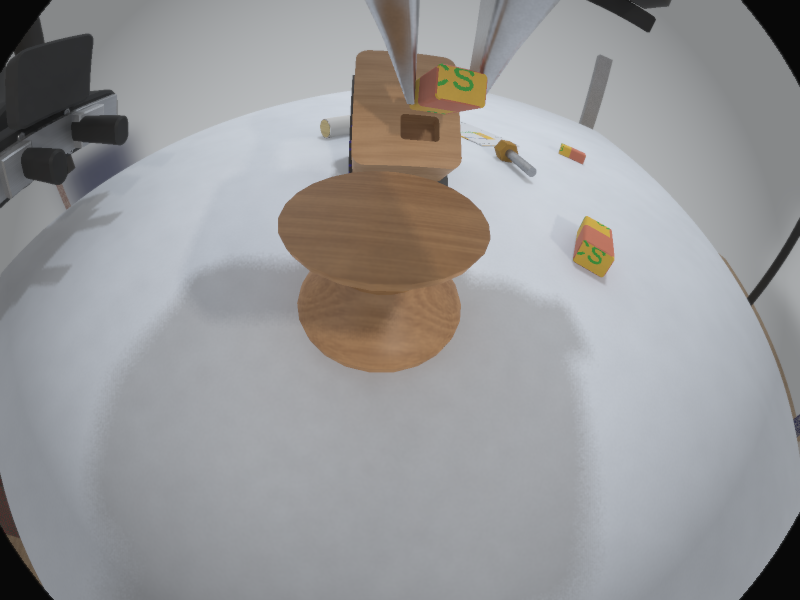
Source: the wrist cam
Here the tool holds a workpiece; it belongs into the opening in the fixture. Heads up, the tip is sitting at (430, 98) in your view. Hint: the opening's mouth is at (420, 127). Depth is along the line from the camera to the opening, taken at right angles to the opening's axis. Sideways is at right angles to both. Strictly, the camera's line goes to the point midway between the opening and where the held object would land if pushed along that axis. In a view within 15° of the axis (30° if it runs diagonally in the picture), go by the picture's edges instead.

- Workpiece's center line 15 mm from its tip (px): (446, 91)
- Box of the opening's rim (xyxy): [400, 113, 439, 142]
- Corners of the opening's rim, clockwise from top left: (400, 113), (439, 117), (439, 142), (400, 139)
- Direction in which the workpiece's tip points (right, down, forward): [-0.21, -0.51, 0.84]
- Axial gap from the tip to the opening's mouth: 13.7 mm
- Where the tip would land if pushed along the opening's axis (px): (421, 114)
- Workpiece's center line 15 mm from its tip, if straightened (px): (442, 76)
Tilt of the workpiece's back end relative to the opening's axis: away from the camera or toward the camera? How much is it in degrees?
17° toward
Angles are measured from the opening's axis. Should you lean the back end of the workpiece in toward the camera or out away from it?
away
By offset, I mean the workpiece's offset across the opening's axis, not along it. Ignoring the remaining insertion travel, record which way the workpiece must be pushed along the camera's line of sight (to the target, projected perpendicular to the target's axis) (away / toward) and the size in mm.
Toward, 5.9 mm
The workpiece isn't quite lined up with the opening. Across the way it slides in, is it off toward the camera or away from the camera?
away
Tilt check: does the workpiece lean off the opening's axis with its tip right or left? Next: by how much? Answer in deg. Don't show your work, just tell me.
13° left
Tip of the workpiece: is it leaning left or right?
Left.
